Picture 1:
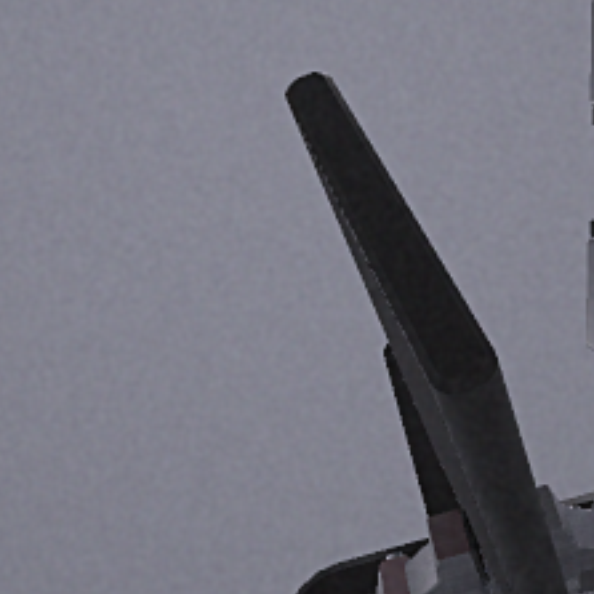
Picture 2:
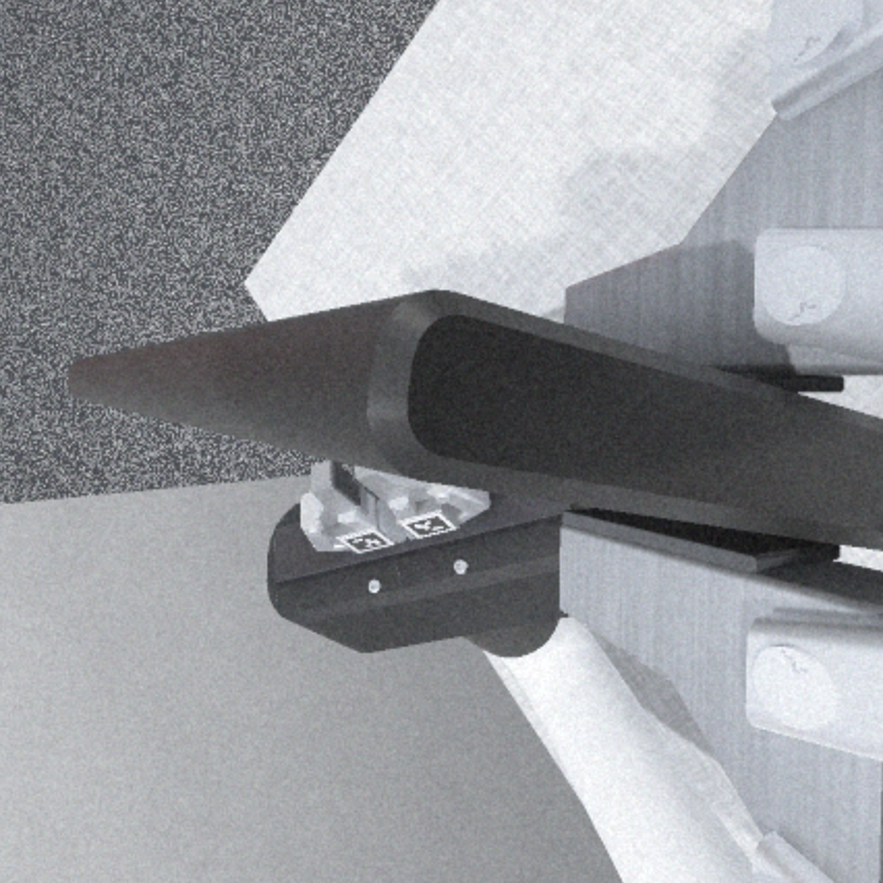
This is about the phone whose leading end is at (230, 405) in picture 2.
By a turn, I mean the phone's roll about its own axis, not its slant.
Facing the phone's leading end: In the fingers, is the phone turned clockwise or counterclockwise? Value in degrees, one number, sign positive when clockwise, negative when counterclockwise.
-10.1

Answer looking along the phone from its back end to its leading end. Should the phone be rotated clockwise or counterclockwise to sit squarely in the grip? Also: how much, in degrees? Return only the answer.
Counterclockwise, 10.1 deg

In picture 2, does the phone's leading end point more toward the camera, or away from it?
Away

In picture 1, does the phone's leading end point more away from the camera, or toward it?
Toward

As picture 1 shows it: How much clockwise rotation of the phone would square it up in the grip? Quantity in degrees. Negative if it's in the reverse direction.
10.1

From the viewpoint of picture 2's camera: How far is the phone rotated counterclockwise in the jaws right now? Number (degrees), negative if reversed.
-10.1
